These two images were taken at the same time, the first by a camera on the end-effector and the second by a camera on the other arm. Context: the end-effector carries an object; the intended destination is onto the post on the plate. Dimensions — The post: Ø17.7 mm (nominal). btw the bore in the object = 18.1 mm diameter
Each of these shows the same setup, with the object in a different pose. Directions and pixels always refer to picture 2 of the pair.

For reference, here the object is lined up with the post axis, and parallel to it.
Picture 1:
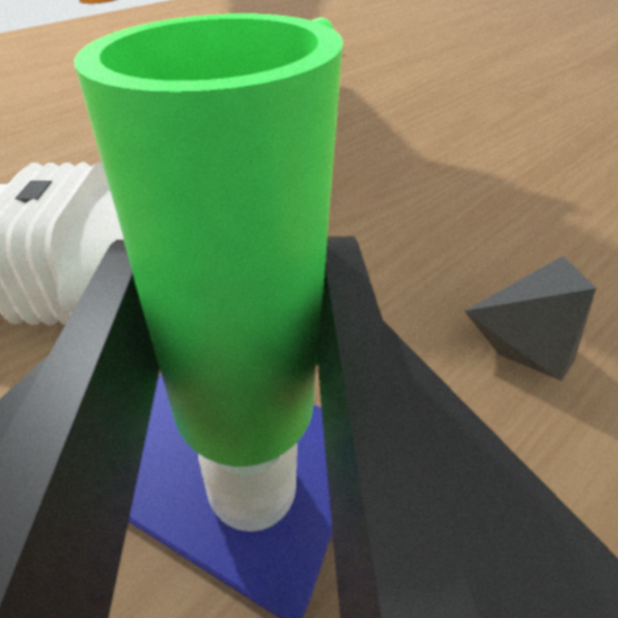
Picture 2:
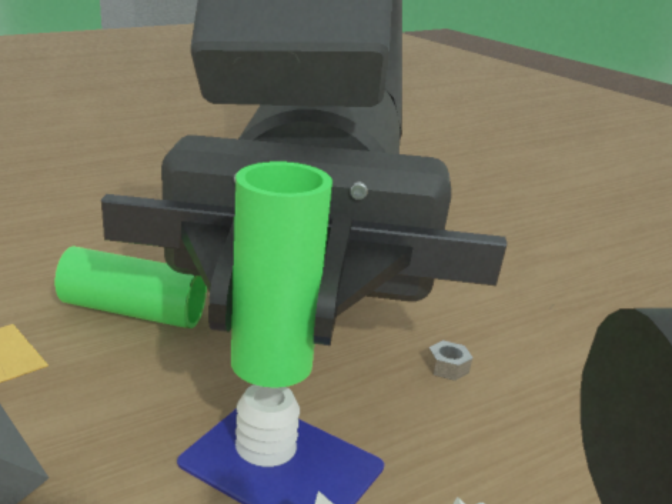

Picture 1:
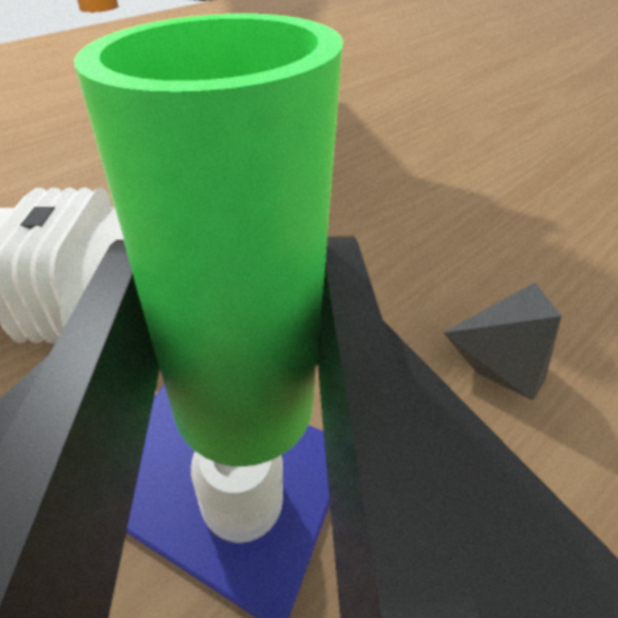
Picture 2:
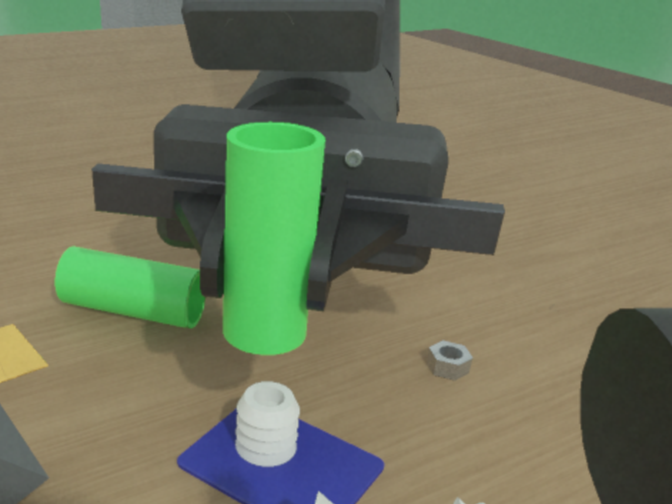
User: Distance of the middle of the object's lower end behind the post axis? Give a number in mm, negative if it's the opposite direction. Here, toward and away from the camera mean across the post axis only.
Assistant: 1

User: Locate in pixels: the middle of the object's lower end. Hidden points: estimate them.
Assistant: (264, 332)

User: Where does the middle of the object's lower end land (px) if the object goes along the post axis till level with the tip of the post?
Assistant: (260, 393)

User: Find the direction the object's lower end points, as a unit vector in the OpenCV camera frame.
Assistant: [-0.03, 0.84, 0.54]

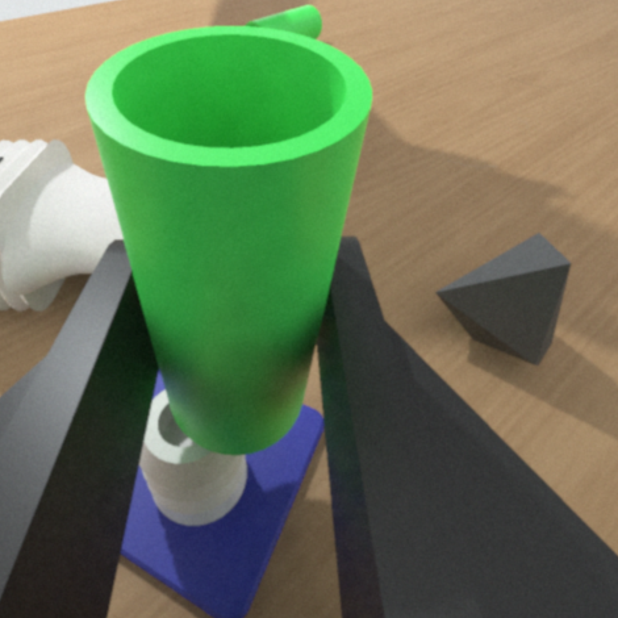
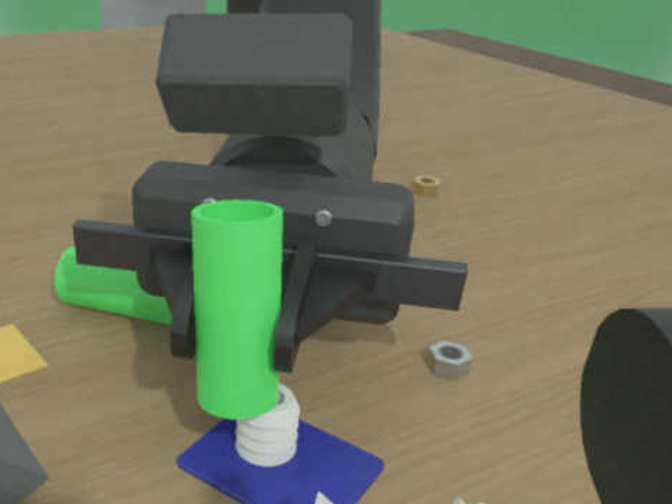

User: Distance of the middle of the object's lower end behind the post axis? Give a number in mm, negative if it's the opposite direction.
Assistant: -4

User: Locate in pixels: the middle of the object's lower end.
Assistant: (238, 398)

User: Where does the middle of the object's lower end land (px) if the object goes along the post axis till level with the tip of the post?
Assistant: (237, 403)

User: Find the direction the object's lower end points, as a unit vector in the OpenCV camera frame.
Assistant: [0.00, 0.91, 0.42]

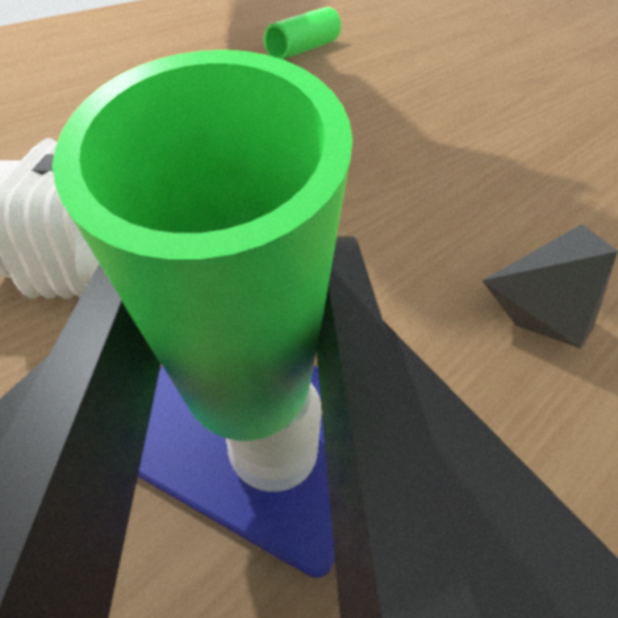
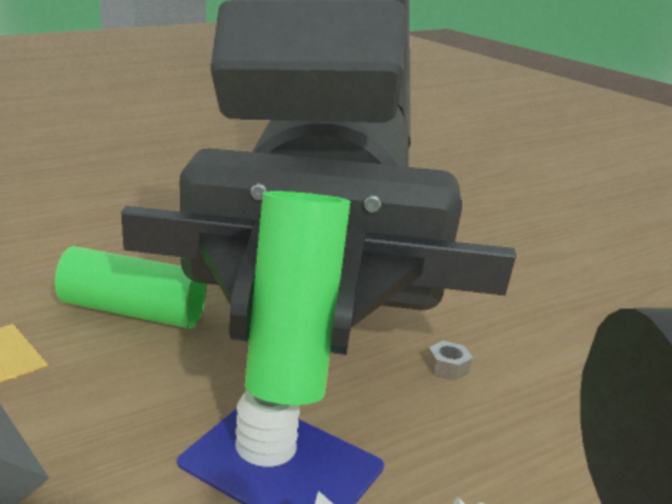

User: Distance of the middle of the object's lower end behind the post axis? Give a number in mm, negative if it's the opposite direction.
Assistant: -2

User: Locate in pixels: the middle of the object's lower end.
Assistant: (284, 389)

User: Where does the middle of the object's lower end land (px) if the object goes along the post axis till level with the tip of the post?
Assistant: (283, 401)

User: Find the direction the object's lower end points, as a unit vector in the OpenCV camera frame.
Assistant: [-0.09, 0.95, 0.29]

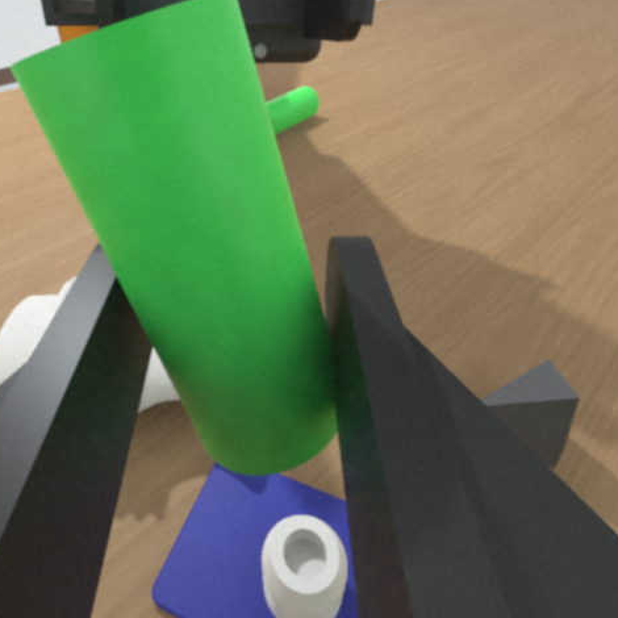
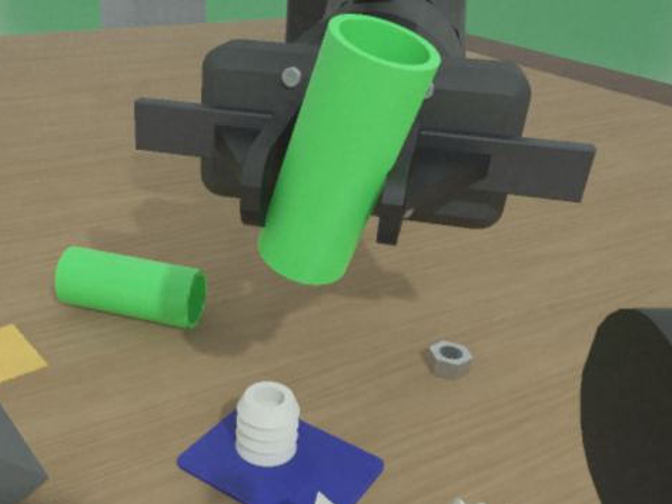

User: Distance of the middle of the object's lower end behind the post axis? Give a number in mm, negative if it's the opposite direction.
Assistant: -3

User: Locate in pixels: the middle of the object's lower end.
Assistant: (302, 254)

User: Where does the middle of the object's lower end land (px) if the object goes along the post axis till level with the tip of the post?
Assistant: (288, 406)

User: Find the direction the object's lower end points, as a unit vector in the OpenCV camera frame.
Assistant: [-0.24, 0.69, 0.69]
